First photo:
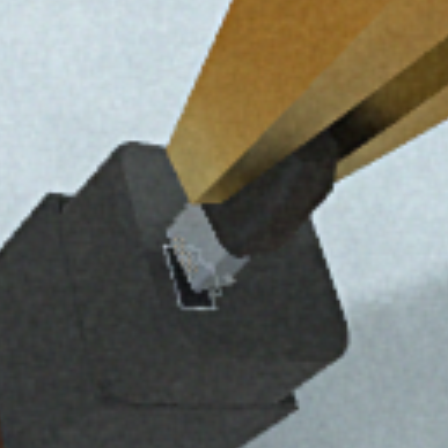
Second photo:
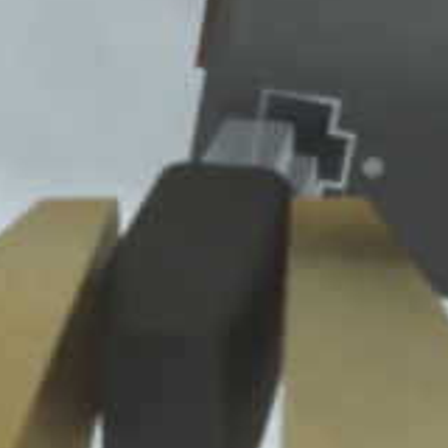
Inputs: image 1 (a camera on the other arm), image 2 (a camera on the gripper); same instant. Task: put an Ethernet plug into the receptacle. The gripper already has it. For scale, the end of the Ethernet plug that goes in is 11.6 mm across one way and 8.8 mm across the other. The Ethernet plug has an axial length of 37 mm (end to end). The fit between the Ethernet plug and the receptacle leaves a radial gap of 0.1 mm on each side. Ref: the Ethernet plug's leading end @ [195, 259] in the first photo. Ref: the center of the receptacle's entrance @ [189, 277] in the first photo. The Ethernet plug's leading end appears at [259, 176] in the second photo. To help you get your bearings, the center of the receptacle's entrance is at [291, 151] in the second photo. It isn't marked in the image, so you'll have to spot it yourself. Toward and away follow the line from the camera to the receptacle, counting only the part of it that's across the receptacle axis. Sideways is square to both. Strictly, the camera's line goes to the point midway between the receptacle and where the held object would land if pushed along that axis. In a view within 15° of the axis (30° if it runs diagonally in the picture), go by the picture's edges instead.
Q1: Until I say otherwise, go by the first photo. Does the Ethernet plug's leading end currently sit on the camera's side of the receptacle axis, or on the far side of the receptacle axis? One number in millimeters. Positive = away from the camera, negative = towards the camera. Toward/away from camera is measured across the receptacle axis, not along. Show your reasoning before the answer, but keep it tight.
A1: The first photo: tip at [195, 259], receptacle at [189, 277]
The second photo: tip at [259, 176], receptacle at [291, 151]
Let g be the gap along the axis, d the offset away from the first photo's camera, and s the offset downward in the first photo
s ≈ -1.6 mm
In the first photo it looks 2.7 mm out along the axis: 0.73 g + 0.68 d = 2.7
In the second photo it looks -2.9 mm across the axis (right is positive): 0.88 d + 0.48 s = -2.9
Solving: g = 6.0 mm, d = -2.4 mm
=> -2.4
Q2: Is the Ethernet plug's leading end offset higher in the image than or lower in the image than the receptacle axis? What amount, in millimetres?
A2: higher, 1.6 mm
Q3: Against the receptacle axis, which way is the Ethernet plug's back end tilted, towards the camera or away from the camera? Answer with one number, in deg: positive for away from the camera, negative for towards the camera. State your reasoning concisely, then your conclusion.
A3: Tip at [195, 259]
20 mm back along its center line: [249, 193]
If it were straight, that would be at [265, 194]
The difference has a component of 9.4 px towards the camera
At about 3.91 px/mm, that's 9.4 / 3.91 = 2.4 mm
Its back end leans asin(2.4 / 20) = 7° that way, so its tip points away from the camera
=> -7
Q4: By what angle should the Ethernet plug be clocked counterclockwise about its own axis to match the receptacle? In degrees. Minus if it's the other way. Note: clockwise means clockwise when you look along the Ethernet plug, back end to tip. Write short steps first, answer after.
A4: Across its tip, its midline runs from [181, 230] to [209, 289]
Matched to the receptacle, that would run from [186, 230] to [203, 289]
So it's rolled about 10° counterclockwise
=> -10
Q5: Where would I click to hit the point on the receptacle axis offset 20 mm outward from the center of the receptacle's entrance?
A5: [257, 215]
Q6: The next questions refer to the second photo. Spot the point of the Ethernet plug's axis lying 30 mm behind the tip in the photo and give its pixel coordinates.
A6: [184, 352]
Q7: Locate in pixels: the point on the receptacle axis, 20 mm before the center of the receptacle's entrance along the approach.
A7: [287, 255]
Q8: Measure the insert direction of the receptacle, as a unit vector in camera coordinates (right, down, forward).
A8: [0.00, -0.26, 0.97]
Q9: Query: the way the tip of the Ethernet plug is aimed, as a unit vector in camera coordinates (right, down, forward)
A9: [0.14, -0.23, 0.96]
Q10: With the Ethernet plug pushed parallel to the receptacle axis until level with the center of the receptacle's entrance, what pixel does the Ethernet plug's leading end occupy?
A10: [262, 148]
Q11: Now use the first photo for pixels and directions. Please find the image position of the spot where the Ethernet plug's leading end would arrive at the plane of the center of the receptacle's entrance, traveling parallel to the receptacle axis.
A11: [176, 277]
